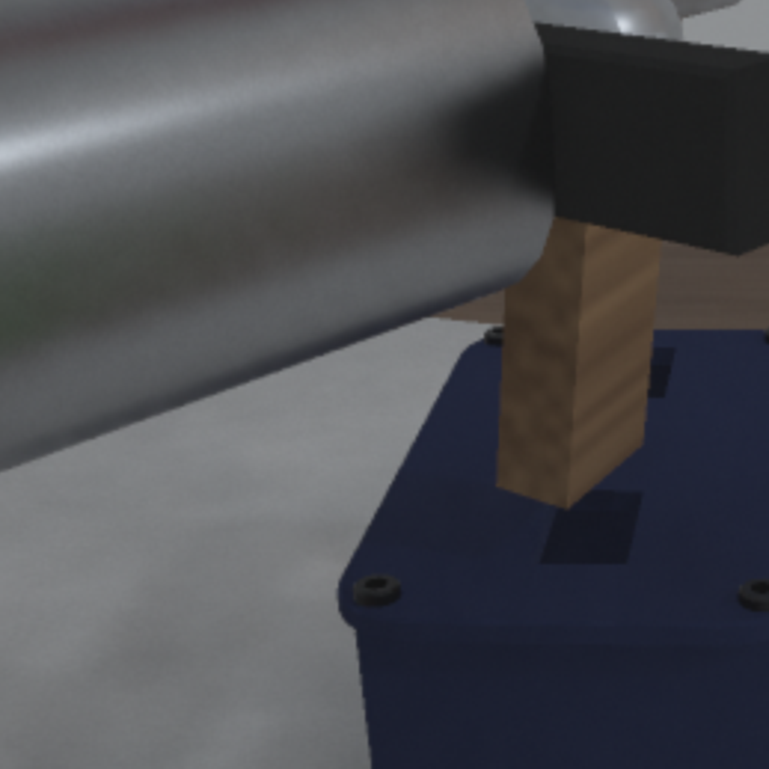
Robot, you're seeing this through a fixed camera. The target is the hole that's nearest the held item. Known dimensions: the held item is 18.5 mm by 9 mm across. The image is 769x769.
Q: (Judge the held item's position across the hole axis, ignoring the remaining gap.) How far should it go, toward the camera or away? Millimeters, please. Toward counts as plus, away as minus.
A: -2 mm

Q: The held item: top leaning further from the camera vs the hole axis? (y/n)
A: No

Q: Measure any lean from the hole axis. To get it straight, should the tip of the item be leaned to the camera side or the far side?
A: Lean it 6° to the camera side.

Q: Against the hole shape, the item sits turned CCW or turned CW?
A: CW

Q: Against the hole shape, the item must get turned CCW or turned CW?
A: CCW

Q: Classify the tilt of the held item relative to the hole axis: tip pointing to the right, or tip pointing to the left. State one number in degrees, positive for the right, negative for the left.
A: -6

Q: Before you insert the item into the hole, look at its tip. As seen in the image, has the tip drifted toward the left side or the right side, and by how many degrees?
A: The left side, 6 degrees

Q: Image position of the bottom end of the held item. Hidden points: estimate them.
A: (571, 464)

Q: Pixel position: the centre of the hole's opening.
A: (589, 525)

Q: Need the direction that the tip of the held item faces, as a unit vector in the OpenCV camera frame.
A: [-0.08, 0.84, 0.54]

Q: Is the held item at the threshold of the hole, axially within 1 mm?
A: No

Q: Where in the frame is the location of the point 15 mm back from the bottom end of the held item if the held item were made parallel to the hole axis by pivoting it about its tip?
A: (564, 339)

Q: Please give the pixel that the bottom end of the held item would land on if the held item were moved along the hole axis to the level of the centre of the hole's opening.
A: (575, 534)
